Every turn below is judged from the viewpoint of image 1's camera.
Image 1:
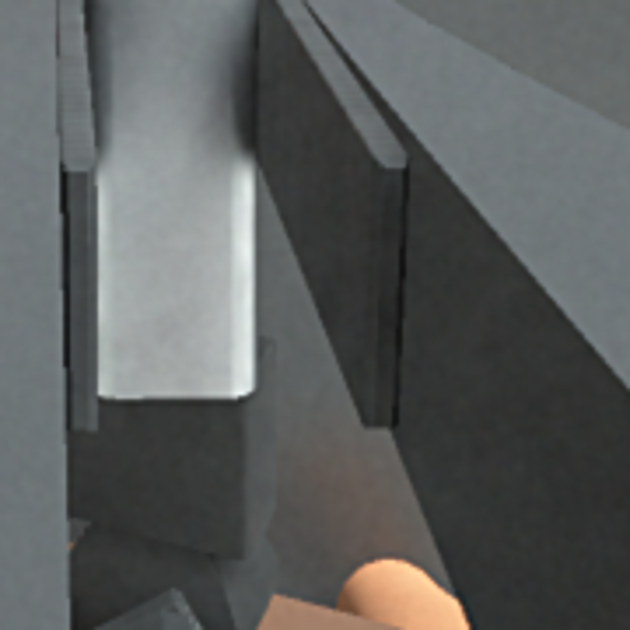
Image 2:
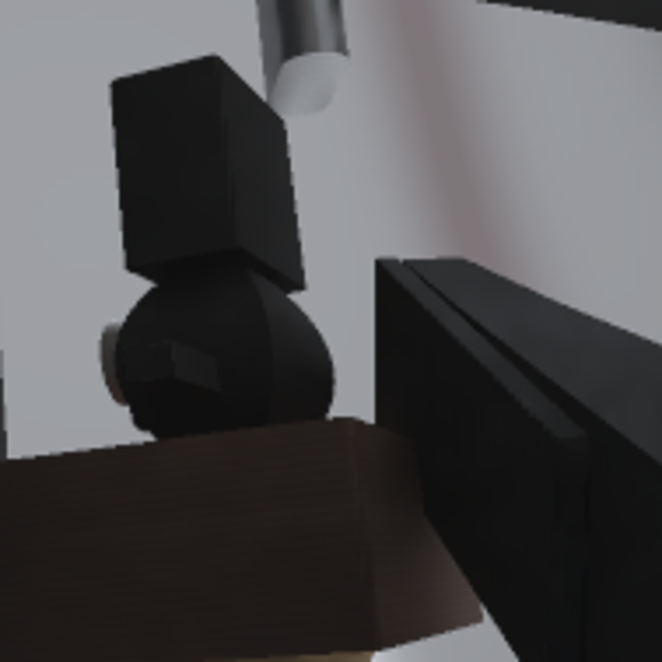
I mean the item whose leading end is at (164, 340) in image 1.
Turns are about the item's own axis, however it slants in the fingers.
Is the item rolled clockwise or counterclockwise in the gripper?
clockwise

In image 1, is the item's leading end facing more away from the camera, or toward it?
toward

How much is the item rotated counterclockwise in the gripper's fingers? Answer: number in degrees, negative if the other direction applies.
-25
